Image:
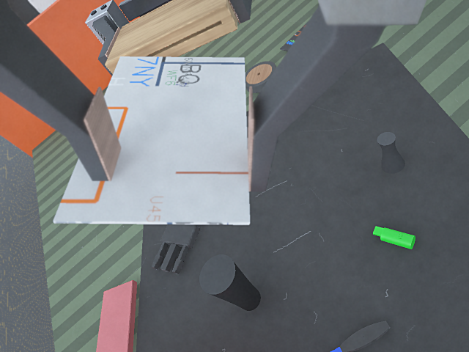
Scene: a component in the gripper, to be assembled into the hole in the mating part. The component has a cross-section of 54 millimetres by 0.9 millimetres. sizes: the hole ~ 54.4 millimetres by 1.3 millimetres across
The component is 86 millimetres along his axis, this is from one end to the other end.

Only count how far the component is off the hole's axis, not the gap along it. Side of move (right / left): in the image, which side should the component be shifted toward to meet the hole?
Left
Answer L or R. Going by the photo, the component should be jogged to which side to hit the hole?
L
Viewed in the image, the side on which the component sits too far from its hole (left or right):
Right
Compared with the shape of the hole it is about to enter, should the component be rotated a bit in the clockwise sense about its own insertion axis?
No
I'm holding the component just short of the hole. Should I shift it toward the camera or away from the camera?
I should shift it away from the camera.
